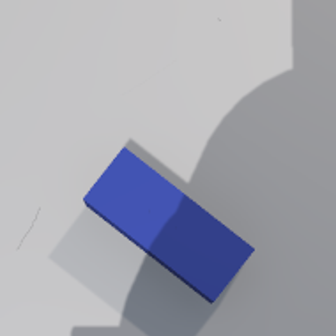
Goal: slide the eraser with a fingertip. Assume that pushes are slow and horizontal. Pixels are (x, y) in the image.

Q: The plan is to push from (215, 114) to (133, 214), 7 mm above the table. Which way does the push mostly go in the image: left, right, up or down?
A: down

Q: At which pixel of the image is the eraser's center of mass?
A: (168, 227)

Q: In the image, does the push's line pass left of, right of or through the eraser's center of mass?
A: Left of it

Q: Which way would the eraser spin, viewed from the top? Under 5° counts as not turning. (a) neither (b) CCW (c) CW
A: b
